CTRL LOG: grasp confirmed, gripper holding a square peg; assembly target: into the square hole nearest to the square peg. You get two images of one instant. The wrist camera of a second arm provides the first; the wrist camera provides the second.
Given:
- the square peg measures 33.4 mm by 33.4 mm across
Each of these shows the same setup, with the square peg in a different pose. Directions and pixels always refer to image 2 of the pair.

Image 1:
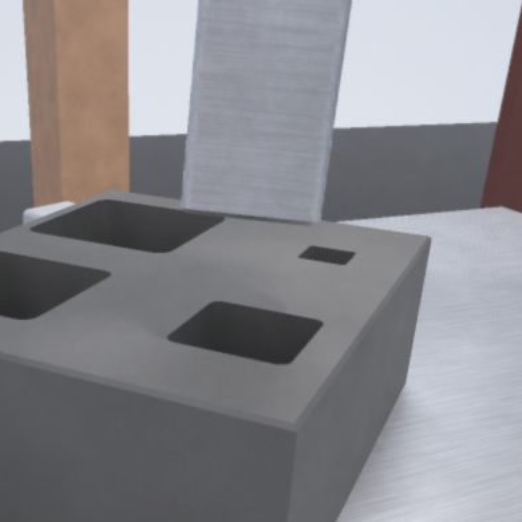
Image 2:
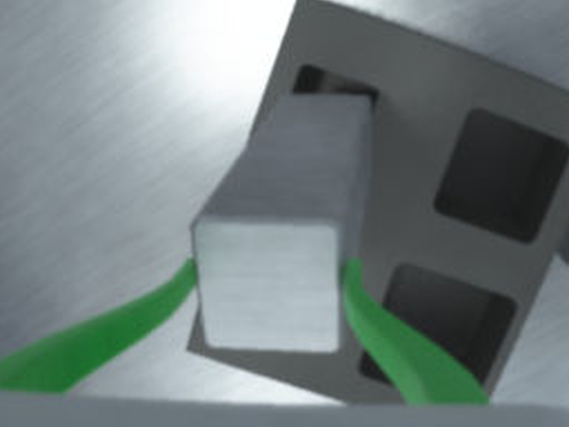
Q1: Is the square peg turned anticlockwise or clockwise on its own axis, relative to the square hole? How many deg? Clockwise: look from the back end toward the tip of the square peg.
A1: anticlockwise, 19 degrees

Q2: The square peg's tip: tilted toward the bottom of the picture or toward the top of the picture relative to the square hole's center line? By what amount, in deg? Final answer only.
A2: up, 8 degrees

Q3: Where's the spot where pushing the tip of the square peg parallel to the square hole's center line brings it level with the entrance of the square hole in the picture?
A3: [330, 127]

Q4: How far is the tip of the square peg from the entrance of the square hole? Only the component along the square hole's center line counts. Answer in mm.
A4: 30 mm

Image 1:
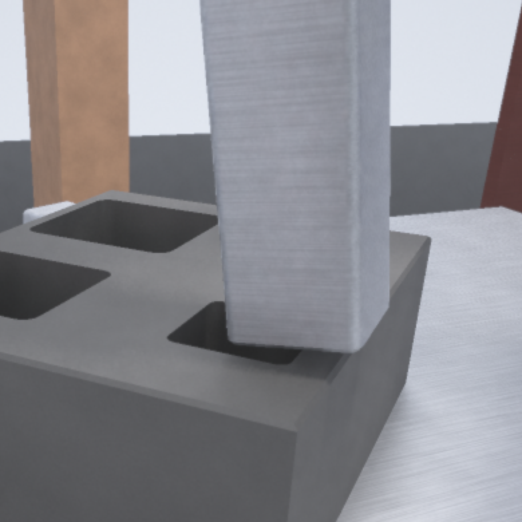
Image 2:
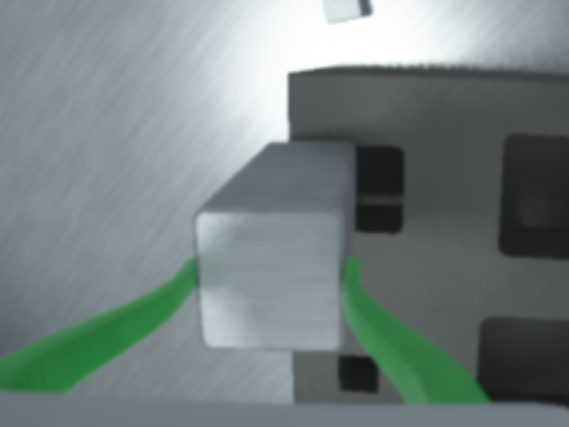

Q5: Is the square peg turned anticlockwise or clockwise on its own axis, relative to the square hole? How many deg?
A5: 0 degrees

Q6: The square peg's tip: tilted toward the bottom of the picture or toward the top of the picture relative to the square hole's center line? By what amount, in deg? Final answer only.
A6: down, 1 degree

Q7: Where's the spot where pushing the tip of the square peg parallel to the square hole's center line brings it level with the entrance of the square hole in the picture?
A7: [313, 181]

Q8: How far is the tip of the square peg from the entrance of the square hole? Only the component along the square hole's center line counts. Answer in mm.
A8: 6 mm

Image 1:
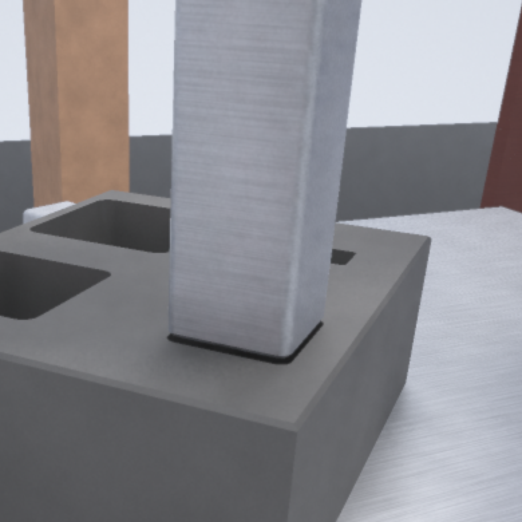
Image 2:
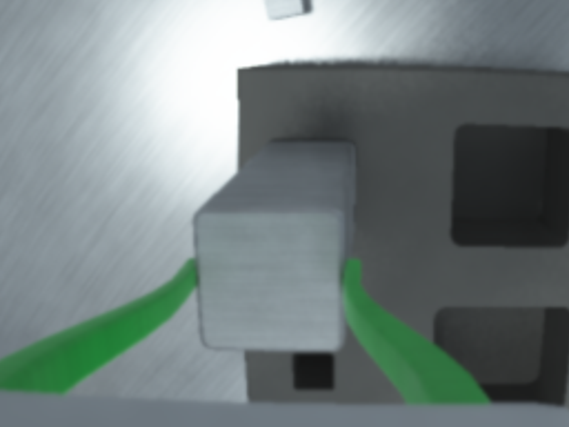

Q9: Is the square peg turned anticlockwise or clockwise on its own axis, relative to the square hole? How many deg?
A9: 0 degrees

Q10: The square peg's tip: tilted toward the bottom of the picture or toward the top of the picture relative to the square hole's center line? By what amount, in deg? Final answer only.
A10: 0 degrees

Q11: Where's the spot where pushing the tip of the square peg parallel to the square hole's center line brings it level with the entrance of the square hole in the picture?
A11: [310, 184]

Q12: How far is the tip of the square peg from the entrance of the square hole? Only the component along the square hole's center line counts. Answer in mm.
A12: 1 mm

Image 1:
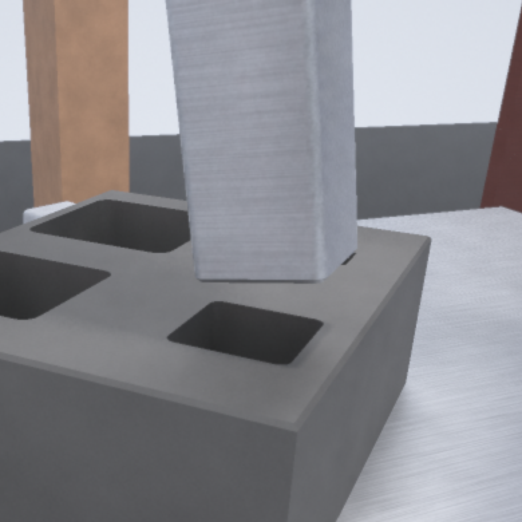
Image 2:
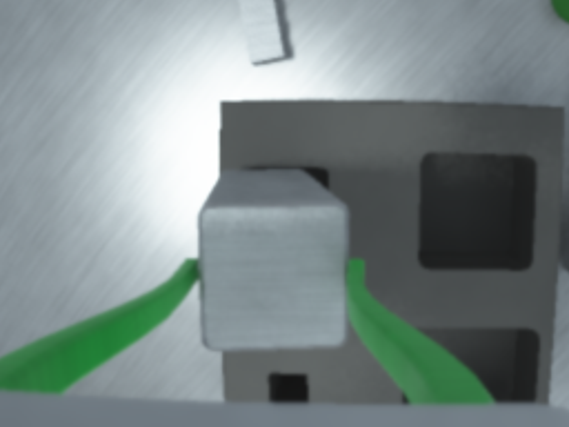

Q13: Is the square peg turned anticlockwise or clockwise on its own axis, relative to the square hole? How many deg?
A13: 0 degrees

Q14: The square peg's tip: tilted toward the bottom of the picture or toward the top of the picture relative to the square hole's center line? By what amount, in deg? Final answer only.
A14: up, 1 degree

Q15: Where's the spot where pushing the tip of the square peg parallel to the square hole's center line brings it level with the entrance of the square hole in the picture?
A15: [269, 209]

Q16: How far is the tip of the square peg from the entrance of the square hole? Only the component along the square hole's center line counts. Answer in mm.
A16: 19 mm

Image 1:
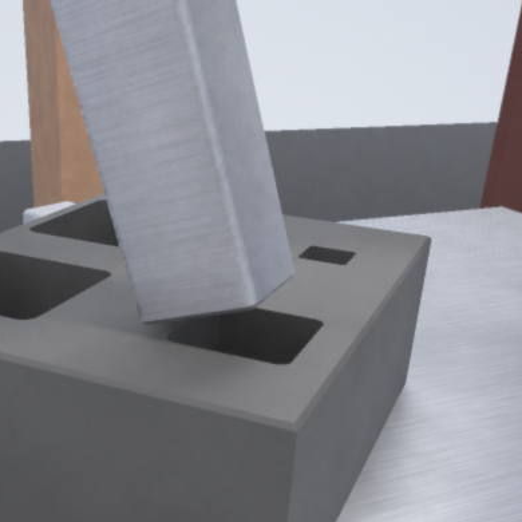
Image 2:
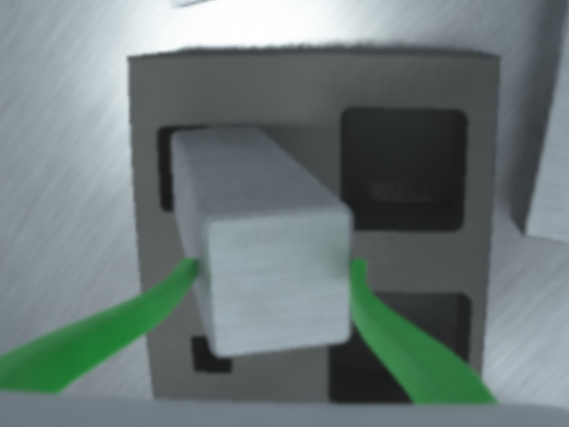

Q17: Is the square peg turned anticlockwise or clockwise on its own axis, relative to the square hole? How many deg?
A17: 0 degrees

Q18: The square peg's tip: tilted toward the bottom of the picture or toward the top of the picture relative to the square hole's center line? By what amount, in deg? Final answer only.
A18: up, 2 degrees

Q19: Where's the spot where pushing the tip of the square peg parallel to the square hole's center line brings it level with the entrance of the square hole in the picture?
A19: [221, 168]

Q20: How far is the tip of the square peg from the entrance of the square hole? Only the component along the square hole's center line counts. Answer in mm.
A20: 7 mm

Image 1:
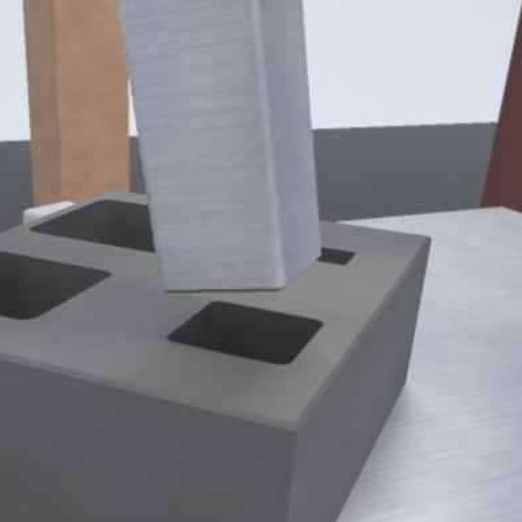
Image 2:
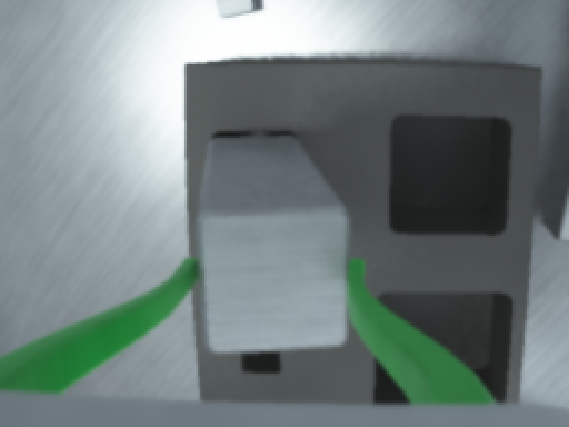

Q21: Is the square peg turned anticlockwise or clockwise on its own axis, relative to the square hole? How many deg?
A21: 0 degrees

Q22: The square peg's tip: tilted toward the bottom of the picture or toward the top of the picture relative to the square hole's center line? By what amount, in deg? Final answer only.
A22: up, 1 degree

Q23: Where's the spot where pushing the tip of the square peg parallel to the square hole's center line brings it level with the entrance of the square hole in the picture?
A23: [259, 174]

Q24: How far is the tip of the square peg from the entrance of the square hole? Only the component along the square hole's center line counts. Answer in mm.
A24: 15 mm
